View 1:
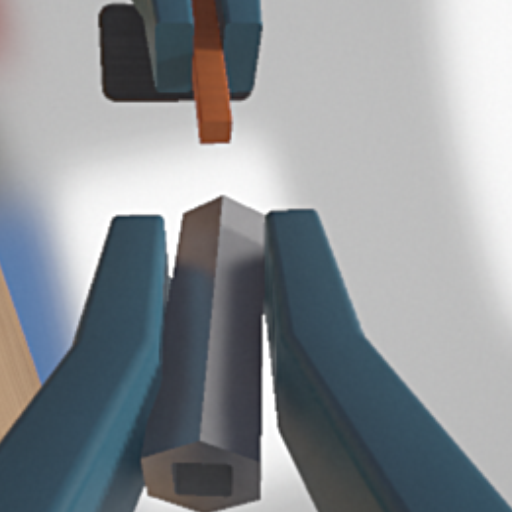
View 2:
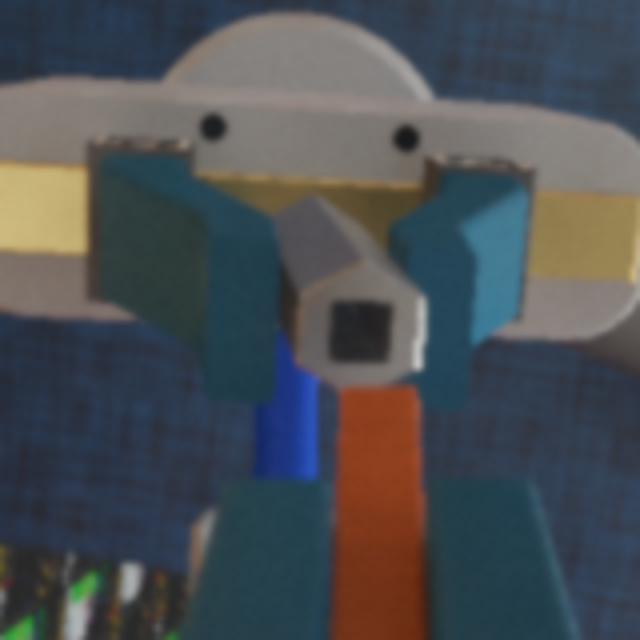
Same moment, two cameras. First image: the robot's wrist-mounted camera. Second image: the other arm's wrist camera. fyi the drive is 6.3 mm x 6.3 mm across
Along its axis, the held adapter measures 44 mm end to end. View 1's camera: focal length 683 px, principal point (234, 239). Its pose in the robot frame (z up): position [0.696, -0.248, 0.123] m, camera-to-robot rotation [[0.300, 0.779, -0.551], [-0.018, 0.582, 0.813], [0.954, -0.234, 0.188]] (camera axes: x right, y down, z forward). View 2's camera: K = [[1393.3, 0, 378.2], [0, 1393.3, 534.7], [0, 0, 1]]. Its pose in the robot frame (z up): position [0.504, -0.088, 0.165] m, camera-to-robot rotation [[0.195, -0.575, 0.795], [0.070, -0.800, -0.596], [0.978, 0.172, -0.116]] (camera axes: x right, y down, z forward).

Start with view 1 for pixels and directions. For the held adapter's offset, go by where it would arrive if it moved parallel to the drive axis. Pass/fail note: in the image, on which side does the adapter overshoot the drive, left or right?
Left
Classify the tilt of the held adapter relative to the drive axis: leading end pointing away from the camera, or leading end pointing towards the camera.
away
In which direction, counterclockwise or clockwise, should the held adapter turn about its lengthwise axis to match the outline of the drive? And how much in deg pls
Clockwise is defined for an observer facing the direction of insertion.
5° clockwise
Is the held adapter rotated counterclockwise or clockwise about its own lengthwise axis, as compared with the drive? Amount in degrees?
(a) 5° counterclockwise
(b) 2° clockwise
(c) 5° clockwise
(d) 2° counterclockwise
a
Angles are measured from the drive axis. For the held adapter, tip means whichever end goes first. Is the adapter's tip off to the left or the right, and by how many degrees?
The right, 7°
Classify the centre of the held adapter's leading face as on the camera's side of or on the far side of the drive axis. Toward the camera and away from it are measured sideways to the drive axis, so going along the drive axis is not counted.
camera's side
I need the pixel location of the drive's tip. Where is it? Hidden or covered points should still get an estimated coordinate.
(215, 133)
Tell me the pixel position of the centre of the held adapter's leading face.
(224, 231)
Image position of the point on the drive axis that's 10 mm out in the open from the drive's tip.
(220, 171)
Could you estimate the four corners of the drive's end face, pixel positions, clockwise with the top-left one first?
(200, 121), (233, 121), (230, 143), (199, 144)
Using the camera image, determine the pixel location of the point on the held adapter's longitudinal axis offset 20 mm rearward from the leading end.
(216, 321)
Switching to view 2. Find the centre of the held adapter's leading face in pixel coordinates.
(360, 332)
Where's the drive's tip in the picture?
(378, 418)
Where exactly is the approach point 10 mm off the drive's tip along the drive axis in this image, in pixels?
(378, 359)
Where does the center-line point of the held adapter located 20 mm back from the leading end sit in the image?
(334, 290)
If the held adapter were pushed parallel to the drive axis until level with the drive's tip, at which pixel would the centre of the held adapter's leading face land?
(357, 495)
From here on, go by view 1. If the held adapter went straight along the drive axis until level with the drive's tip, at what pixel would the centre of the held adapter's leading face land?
(208, 102)
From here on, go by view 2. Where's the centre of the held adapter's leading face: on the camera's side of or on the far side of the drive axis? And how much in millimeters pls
8 mm to the far side
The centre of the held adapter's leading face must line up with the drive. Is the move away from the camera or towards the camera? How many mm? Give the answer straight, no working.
8 mm towards
